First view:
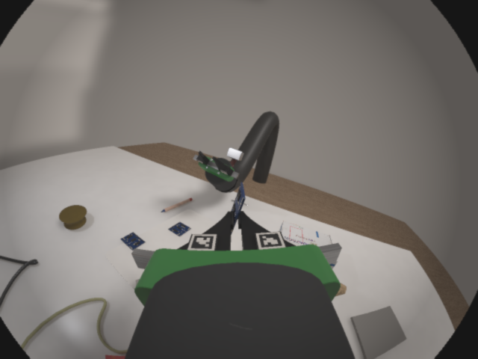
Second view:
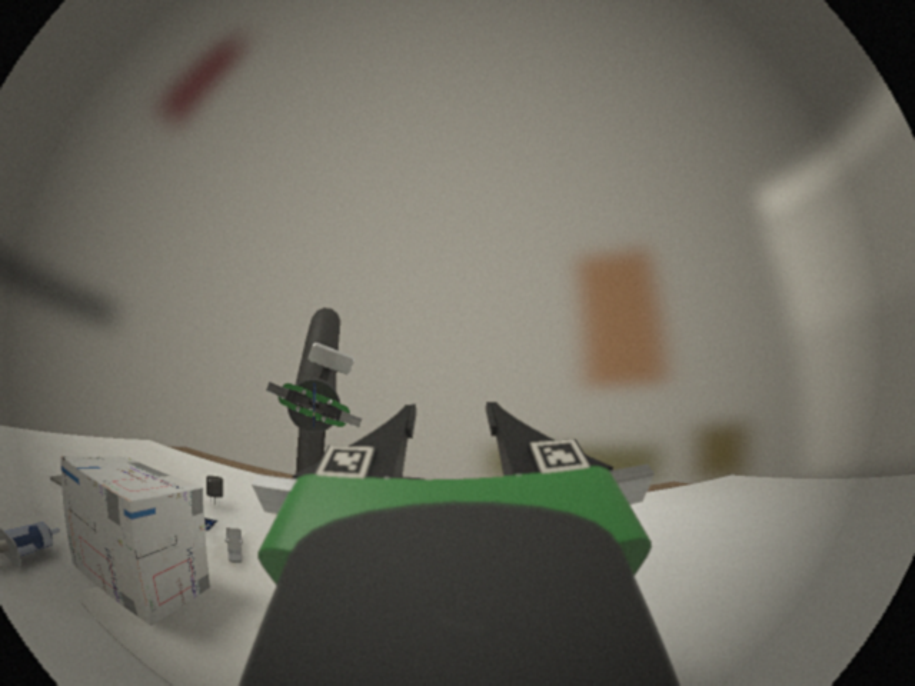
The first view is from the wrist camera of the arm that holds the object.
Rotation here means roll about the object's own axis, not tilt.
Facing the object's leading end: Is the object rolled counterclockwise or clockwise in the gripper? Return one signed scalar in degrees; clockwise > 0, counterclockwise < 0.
-20
